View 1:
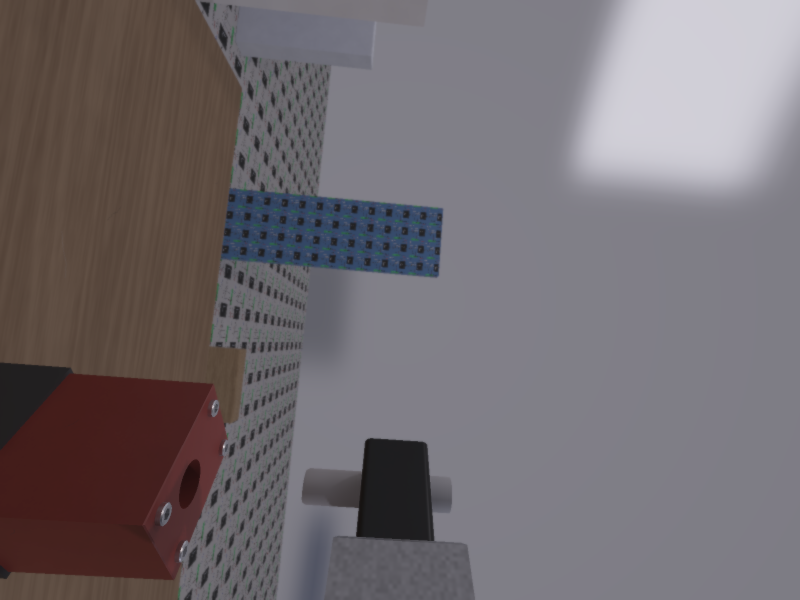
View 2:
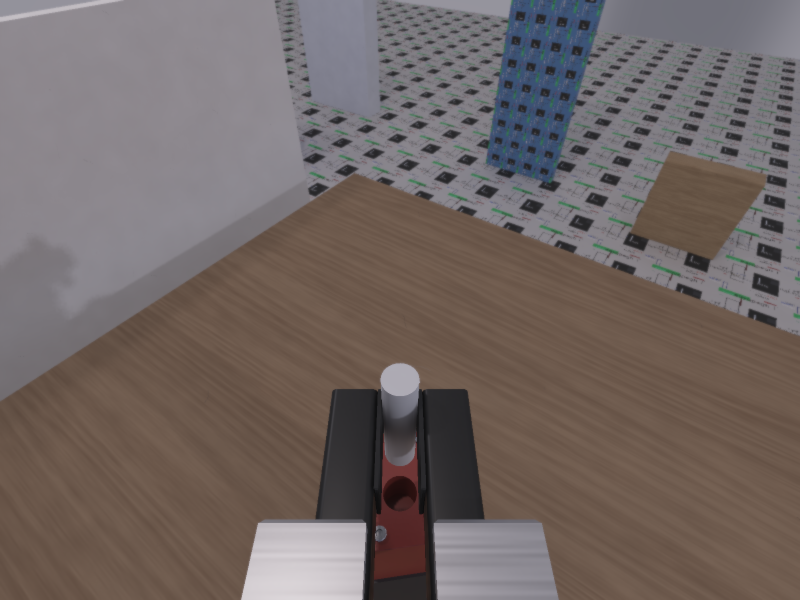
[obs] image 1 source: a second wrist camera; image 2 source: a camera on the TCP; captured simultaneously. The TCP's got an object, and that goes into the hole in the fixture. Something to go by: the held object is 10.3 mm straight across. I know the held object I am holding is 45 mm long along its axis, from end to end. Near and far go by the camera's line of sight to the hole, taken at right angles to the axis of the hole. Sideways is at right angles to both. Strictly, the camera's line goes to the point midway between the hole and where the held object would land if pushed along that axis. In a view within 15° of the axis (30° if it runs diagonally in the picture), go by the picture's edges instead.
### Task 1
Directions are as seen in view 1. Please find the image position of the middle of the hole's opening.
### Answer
[190, 483]
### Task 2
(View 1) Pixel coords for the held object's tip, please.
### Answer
[304, 485]
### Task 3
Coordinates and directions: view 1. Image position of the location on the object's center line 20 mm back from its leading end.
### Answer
[370, 489]
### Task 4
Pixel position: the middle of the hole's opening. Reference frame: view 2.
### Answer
[399, 493]
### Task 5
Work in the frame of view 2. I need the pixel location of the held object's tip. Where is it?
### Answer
[399, 452]
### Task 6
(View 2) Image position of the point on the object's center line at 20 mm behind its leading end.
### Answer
[399, 424]
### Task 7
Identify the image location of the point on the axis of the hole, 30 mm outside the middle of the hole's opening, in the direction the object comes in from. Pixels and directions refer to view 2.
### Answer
[399, 461]
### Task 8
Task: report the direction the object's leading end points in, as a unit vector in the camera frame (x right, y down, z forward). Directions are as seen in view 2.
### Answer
[0.00, 0.70, 0.71]
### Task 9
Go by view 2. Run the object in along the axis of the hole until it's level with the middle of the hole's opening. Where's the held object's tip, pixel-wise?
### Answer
[399, 488]
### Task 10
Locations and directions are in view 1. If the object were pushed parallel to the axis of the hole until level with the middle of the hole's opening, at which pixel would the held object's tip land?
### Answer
[192, 478]
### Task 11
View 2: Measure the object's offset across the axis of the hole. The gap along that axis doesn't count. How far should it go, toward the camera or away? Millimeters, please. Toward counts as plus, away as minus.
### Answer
+1.6 mm
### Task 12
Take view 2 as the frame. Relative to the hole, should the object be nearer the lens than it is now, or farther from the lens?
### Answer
Nearer
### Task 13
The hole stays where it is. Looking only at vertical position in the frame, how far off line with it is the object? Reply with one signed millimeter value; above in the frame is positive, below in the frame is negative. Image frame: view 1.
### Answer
+1.3 mm
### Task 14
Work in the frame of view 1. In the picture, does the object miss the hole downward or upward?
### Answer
It misses upward in the picture.
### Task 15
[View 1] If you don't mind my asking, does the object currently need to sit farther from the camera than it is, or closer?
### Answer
closer
